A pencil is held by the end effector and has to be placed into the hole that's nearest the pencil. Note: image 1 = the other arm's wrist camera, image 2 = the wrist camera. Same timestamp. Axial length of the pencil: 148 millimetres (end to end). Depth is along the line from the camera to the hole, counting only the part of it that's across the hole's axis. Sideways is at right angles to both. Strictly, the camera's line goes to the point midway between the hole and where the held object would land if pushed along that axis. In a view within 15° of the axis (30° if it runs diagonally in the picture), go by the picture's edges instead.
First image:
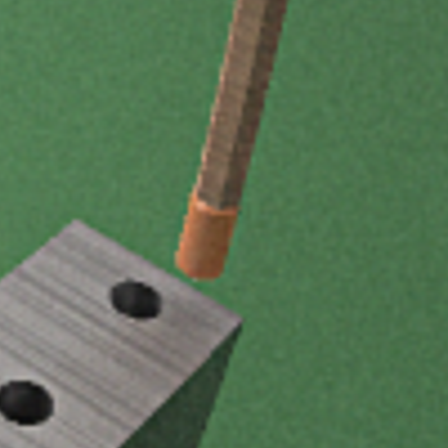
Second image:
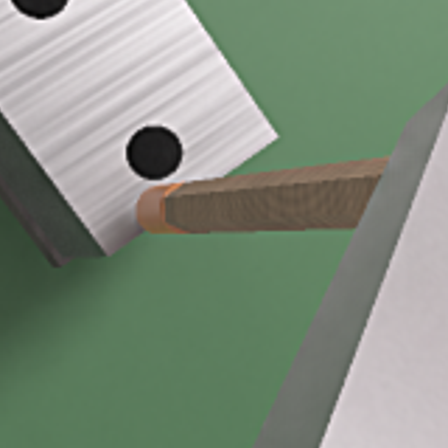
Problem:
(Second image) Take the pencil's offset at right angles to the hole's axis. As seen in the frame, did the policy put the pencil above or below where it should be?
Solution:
Below
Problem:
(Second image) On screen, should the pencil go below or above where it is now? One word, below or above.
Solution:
above
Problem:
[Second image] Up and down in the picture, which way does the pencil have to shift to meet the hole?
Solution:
Up
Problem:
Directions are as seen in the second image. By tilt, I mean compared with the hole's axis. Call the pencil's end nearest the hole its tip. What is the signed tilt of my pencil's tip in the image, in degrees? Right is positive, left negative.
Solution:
-4.0°
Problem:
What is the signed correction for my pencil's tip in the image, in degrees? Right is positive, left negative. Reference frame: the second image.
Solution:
4.0°
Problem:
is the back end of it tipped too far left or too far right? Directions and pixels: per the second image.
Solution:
right
